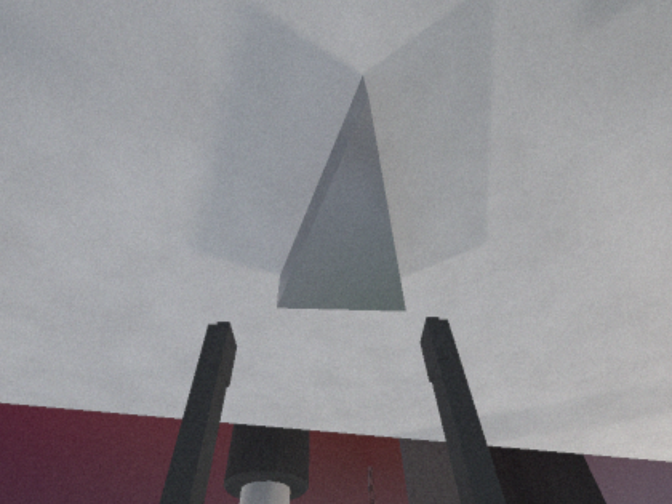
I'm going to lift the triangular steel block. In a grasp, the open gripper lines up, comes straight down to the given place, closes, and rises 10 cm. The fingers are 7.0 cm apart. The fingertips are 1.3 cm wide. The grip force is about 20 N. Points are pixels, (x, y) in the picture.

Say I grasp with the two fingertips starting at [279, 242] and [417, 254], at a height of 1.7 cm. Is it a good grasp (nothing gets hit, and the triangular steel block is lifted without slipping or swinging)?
Yes.
